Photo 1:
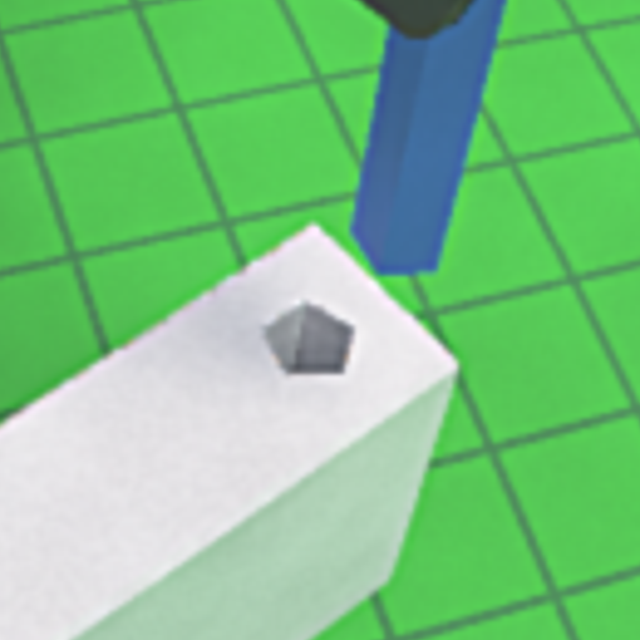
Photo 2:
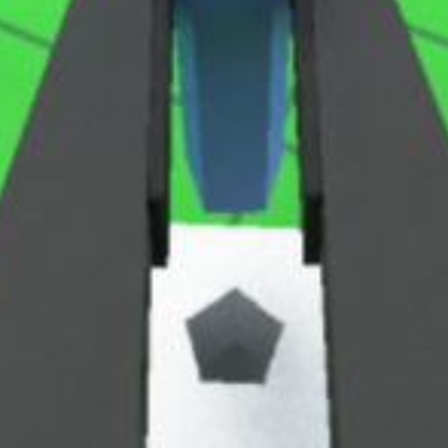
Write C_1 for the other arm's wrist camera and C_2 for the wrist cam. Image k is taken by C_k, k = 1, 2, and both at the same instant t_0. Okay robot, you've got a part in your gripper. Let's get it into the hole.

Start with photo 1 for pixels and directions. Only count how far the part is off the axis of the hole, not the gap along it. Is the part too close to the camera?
Yes.
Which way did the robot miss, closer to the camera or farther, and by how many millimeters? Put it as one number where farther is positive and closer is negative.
-4.5 mm
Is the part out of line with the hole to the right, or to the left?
right
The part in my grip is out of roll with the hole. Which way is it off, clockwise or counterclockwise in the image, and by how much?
Counterclockwise, by 3°.
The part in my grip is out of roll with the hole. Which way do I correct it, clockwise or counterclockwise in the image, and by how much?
Clockwise, by 3°.
